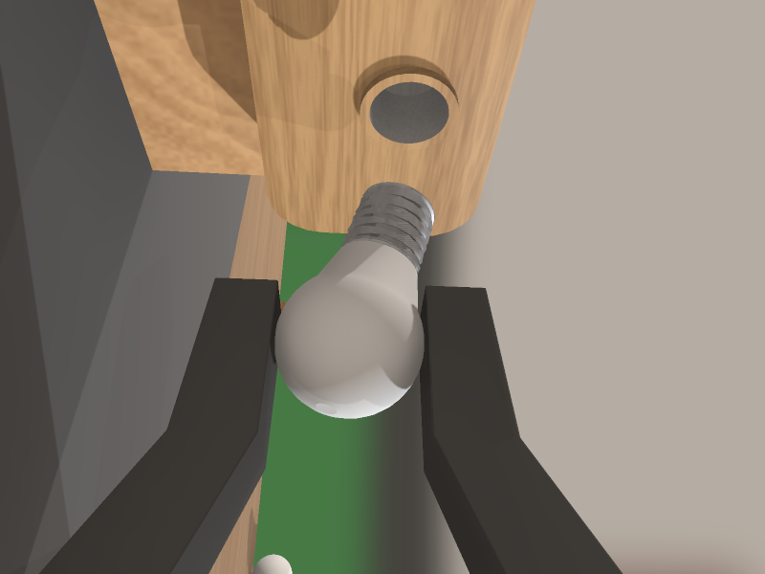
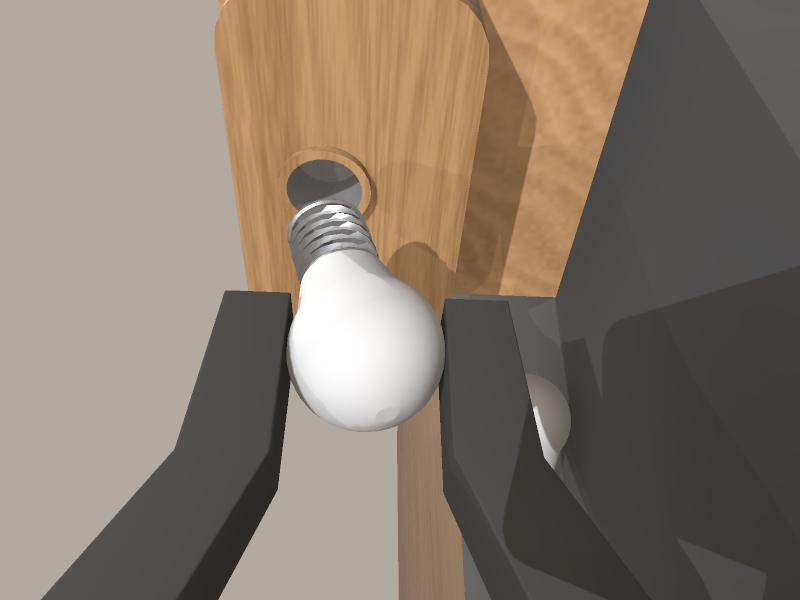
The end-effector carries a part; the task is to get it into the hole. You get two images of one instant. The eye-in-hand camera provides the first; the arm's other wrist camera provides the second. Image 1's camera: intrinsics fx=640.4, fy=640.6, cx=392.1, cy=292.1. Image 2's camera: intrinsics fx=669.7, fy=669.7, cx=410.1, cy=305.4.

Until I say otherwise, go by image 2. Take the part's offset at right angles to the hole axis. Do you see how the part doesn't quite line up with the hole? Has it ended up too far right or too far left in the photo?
It's ended up too far right.

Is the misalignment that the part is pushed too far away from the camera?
No

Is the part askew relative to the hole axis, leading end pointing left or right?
left

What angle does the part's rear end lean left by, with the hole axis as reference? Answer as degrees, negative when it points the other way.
-16
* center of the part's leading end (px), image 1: (398, 207)
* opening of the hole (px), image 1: (409, 114)
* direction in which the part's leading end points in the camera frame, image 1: [0.27, -0.80, 0.54]
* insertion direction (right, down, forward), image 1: [0.00, -0.84, 0.54]
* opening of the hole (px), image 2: (324, 191)
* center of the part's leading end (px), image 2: (325, 228)
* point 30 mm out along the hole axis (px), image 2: (311, 296)
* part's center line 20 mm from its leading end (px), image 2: (352, 309)
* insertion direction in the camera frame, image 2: [-0.02, -0.71, 0.70]
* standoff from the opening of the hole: 18.4 mm
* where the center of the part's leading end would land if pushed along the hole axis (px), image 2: (332, 169)
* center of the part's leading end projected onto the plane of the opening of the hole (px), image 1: (398, 135)

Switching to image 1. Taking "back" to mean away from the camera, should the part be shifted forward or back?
forward

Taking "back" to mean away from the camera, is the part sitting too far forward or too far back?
too far back
